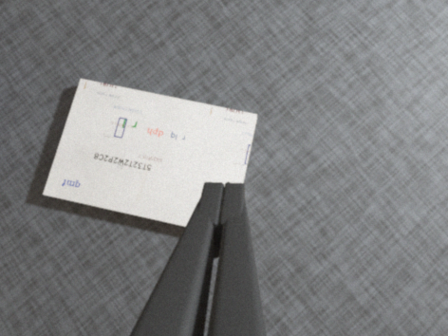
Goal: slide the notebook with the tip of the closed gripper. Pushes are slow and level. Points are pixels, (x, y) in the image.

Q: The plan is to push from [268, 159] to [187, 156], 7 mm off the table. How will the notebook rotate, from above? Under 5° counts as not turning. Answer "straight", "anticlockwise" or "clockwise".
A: straight
